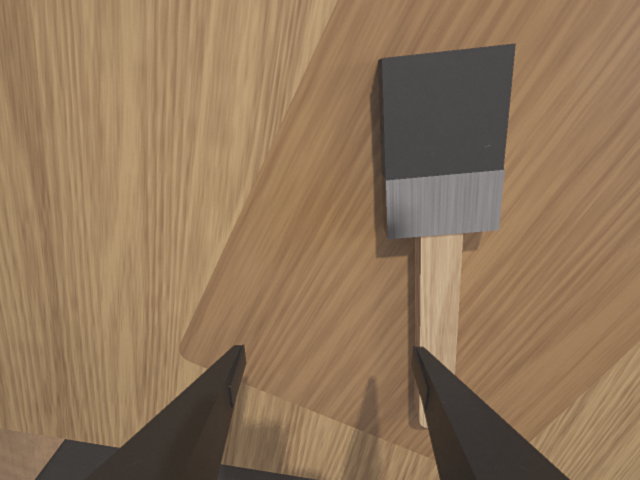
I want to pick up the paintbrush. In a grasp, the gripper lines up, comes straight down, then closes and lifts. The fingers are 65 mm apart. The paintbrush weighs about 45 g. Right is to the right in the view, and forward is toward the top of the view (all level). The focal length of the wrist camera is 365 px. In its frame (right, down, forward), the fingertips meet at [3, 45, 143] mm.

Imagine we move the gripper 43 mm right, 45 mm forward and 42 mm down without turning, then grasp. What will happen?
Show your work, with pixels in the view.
Open fingertips: [353, 211] and [500, 211]
Their height above the table: 4 mm
Way in: clear.
The fingers overlap it by 9 mm from their tips.
Width at the pads: 47 mm
Once gripped, the pads press on it about 5° from head-on.
Weight: about 45 g
Center of mass: [438, 234], 10 mm horizontally from the middle of where it's gripped
The pads can hold that.
Answer: It's held firmly, and lifts cleanly.
